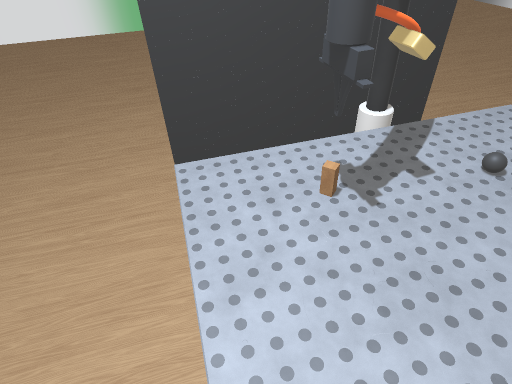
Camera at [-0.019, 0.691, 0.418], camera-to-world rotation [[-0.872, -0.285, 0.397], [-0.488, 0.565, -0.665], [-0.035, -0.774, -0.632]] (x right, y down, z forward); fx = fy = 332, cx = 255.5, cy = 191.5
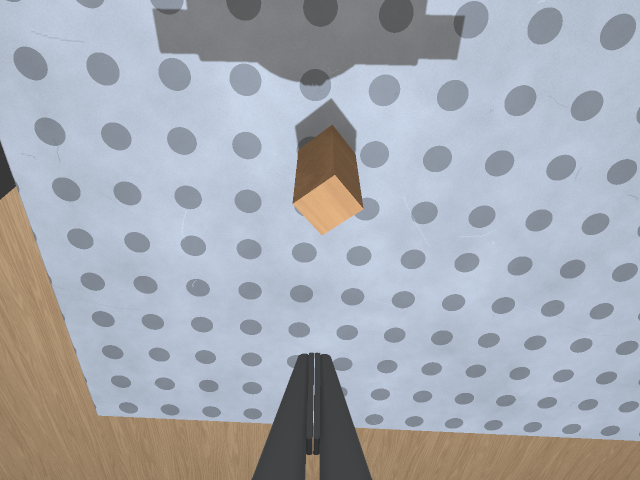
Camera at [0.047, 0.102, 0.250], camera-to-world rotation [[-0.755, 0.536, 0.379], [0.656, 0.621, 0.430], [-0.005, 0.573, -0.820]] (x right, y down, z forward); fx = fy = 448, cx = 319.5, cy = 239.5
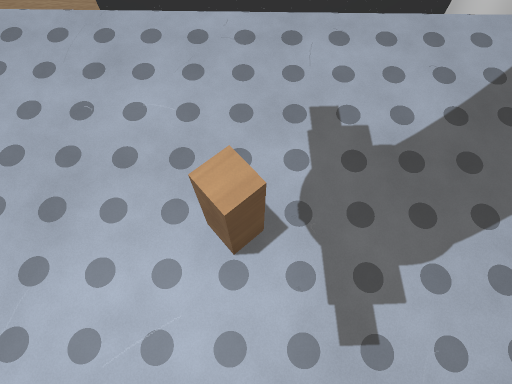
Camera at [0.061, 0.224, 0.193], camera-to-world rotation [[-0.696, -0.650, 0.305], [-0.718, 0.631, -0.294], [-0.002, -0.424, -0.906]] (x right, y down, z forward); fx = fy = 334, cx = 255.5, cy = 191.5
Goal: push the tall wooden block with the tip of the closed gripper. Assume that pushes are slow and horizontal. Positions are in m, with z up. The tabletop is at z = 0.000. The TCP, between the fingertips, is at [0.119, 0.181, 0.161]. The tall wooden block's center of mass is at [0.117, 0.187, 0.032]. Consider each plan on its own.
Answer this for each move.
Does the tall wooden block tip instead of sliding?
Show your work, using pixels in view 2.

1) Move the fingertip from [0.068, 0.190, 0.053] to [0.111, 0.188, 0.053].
Center of mass: [327, 176]
Path: [412, 138] to [338, 188]
The push is 0.053 m up, and the edge of the base is 0.013 m past the center of mass.
Tipping takes table friction over about 0.2, and most tables have more.
Answer: Yes

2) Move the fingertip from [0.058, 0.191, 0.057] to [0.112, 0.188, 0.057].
Center of mass: [327, 176]
Path: [434, 128] to [336, 194]
The push is 0.057 m up, and the edge of the base is 0.013 m past the center of mass.
Tipping takes table friction over about 0.2, and most tables have more.
Answer: Yes
